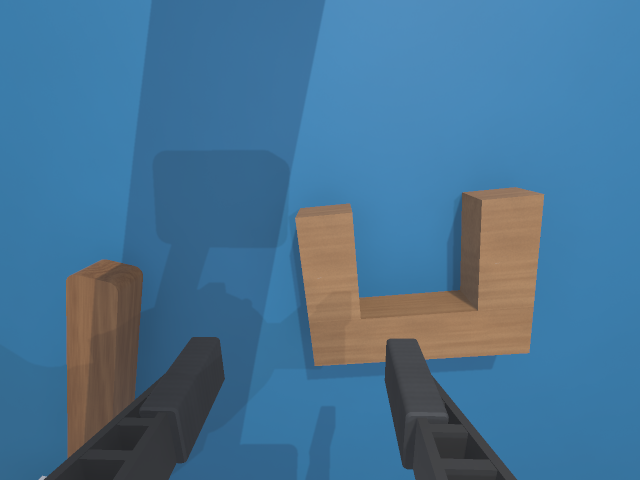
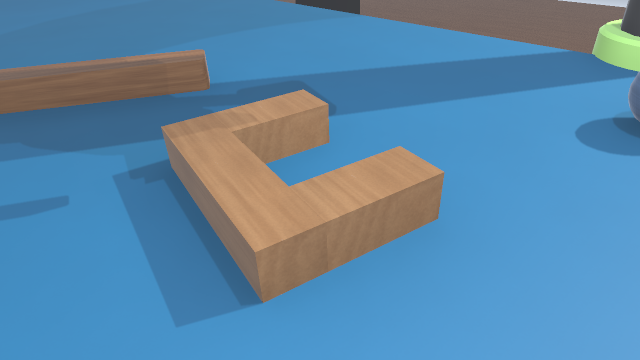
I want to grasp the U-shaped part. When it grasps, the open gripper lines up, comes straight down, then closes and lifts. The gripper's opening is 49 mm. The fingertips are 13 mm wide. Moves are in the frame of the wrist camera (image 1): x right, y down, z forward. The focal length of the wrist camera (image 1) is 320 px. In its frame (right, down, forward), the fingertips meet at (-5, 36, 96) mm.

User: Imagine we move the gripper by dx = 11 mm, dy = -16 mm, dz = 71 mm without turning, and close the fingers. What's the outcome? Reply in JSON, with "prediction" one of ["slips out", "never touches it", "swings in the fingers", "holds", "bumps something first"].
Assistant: {"prediction": "holds"}

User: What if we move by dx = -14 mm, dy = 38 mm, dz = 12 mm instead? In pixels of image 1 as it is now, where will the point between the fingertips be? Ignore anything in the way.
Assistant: (262, 460)

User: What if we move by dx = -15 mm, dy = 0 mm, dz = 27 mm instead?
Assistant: (267, 334)

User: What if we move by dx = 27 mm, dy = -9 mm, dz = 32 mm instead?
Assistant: (374, 306)

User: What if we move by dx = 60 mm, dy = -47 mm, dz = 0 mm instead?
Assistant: (502, 203)

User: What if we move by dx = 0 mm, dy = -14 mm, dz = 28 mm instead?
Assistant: (306, 296)

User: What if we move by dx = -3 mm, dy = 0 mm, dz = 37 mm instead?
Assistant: (299, 327)
